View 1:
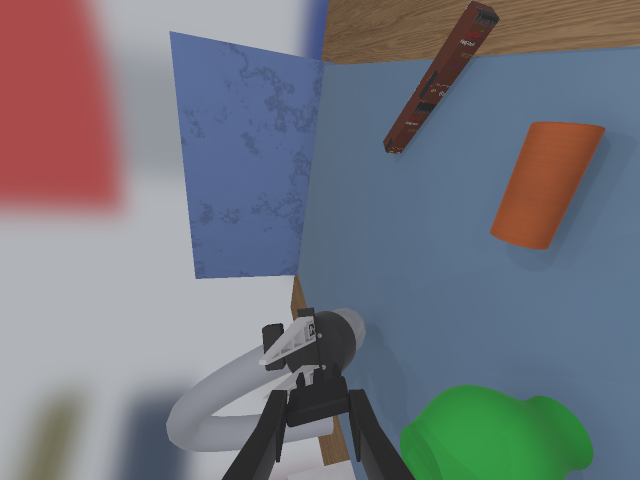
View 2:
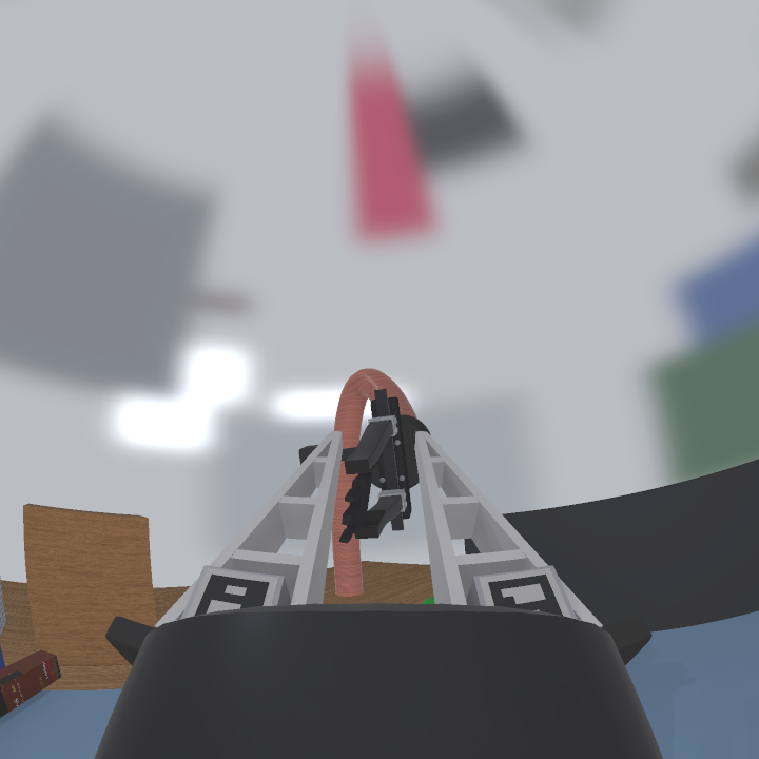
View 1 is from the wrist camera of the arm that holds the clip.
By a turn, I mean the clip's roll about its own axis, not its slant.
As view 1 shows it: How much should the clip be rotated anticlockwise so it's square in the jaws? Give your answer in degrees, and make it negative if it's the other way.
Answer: -15
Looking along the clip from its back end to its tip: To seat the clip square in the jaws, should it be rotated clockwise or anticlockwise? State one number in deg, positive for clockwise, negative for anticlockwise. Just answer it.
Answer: 15
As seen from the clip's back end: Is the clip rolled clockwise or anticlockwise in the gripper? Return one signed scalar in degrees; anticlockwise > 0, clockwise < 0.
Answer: 15
